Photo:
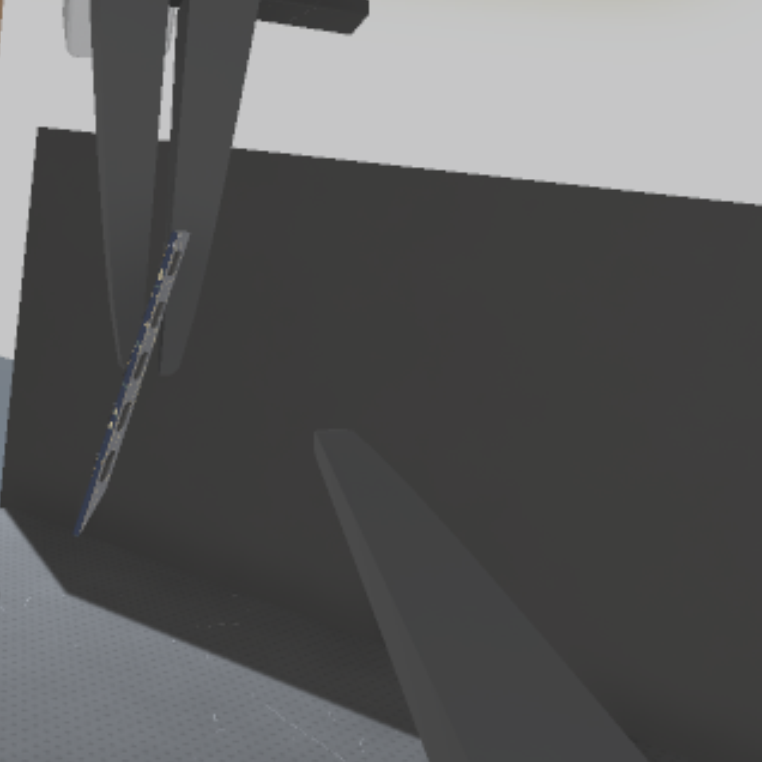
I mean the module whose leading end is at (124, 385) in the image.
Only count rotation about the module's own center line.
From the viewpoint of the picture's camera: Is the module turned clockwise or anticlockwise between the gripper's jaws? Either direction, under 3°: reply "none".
Clockwise
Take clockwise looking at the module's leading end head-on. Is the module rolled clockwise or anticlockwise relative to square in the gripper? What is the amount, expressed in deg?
Clockwise, 11°
